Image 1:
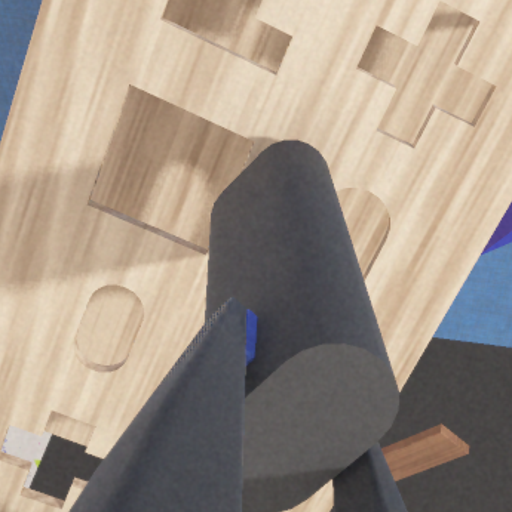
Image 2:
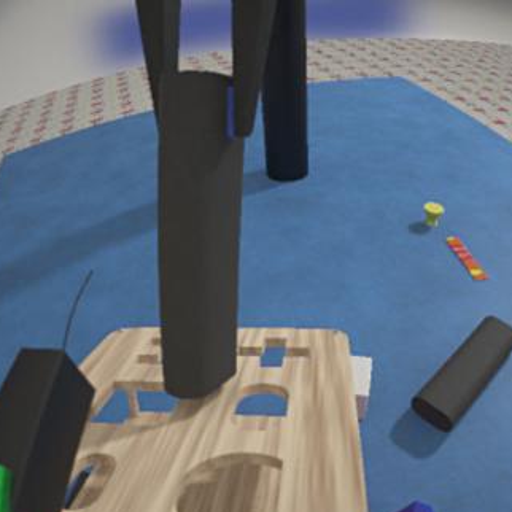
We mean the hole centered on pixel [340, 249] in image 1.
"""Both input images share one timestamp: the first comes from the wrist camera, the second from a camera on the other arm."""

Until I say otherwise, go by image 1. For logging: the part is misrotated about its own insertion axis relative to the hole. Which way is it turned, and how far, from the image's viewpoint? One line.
clockwise 21 degrees
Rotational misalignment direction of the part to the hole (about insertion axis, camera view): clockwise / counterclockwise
clockwise
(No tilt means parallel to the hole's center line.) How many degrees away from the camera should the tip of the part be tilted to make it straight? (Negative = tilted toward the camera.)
2°
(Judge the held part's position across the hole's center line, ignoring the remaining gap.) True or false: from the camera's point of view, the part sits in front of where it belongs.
True
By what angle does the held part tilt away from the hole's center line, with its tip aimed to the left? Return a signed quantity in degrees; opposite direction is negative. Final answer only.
+4
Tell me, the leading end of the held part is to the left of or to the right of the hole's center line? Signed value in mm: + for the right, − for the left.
-19.1
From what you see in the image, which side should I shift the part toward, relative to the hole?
The right
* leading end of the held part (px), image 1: (270, 199)
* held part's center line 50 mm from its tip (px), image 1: (278, 273)
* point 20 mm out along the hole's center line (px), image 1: (343, 274)
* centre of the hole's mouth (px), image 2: (260, 405)
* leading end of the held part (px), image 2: (201, 377)
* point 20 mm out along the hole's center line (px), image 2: (258, 358)
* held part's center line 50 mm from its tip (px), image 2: (200, 256)
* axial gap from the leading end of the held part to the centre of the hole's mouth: 7.8 mm
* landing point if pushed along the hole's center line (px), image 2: (203, 394)
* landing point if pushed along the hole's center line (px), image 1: (270, 191)
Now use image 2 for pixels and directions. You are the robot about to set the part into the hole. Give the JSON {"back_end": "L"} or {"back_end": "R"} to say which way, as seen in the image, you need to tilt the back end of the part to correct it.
{"back_end": "L"}
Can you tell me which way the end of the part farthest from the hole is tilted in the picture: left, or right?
Right
